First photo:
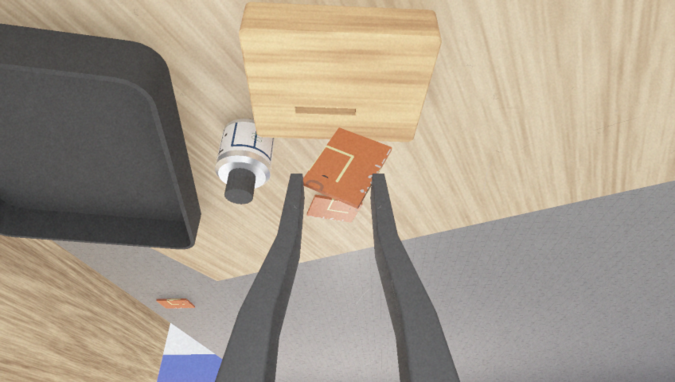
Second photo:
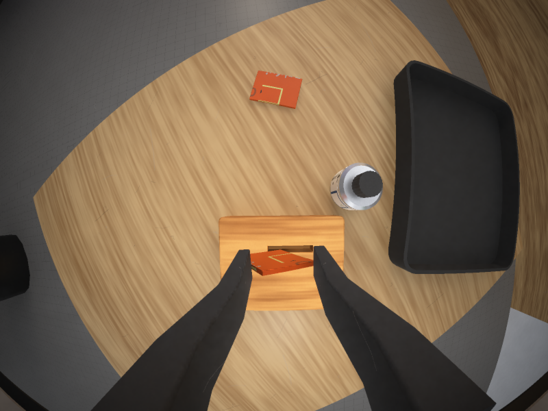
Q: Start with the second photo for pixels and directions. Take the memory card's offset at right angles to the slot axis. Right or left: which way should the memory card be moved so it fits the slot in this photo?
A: right
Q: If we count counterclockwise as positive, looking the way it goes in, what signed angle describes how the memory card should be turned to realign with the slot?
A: -2°
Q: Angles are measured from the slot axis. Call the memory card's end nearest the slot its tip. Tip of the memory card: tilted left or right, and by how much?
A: Left by 27°
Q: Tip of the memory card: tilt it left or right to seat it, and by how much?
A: Right by 27°
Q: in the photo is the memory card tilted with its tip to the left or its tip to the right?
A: left
